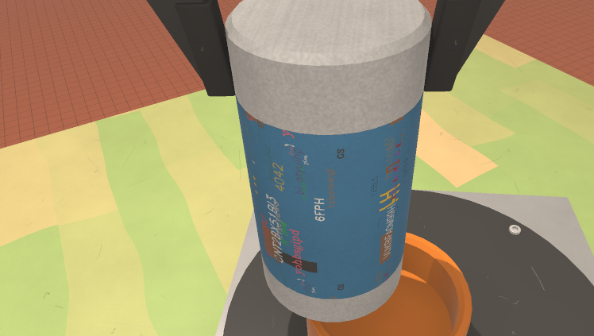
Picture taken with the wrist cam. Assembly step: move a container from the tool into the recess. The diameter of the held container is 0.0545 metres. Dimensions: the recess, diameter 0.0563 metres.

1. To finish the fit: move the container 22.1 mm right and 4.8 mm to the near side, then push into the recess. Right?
Yes. It's already straight, so go ahead.
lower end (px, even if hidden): [332, 263]
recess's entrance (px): [386, 289]
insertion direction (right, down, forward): [0.03, 0.79, 0.61]
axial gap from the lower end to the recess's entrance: 8.4 mm
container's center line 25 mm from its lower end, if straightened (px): [331, 220]
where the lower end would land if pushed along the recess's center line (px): [332, 276]
